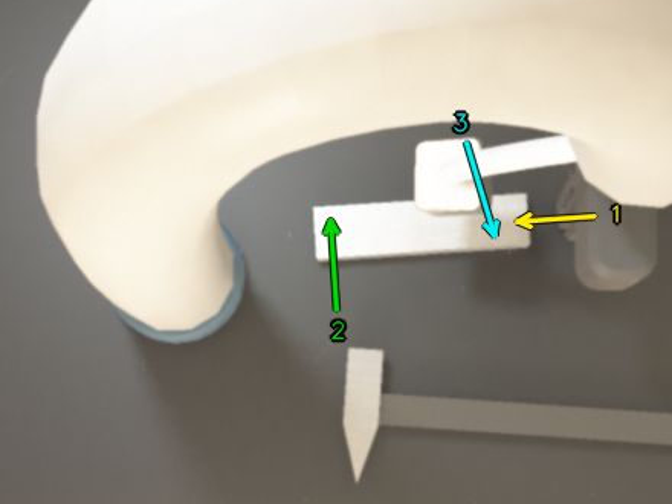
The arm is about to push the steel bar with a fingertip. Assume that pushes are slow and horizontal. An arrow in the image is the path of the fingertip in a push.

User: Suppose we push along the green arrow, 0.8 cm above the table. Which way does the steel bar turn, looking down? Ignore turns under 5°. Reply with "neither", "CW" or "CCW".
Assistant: CW
